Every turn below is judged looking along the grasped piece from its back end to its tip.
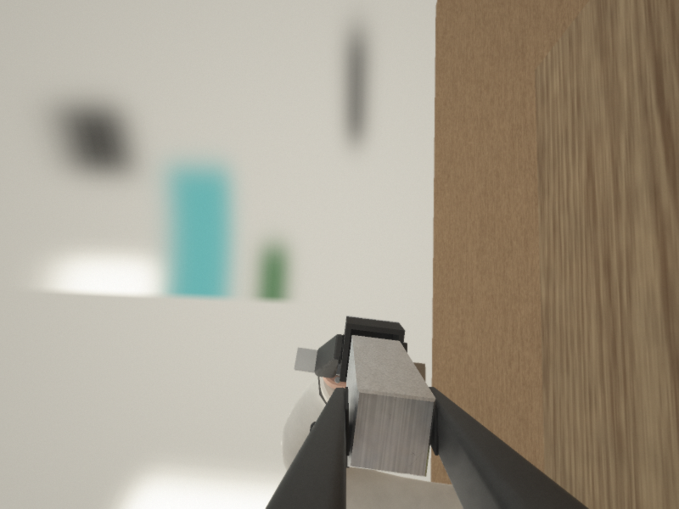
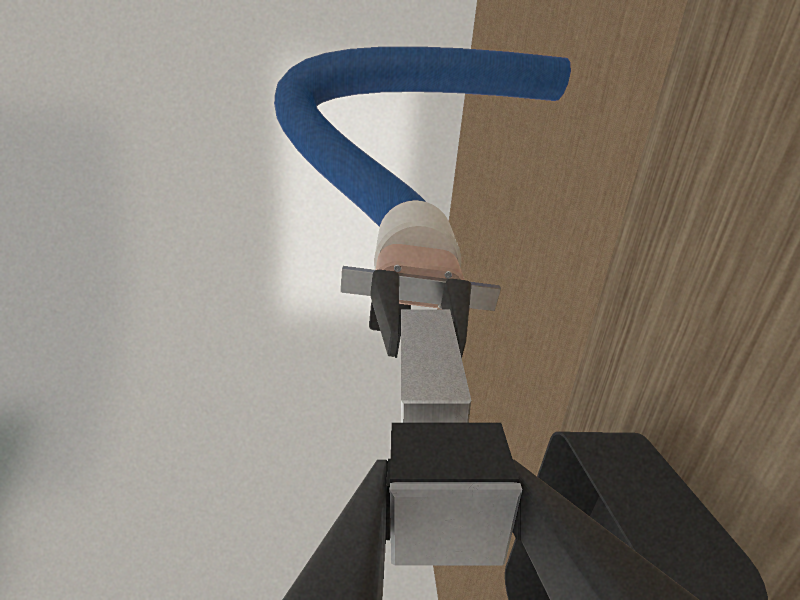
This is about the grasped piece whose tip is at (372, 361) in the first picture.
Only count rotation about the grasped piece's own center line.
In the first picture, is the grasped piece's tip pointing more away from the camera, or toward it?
away
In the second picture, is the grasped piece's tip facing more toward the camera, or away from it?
toward
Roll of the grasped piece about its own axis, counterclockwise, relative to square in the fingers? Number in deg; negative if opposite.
-8
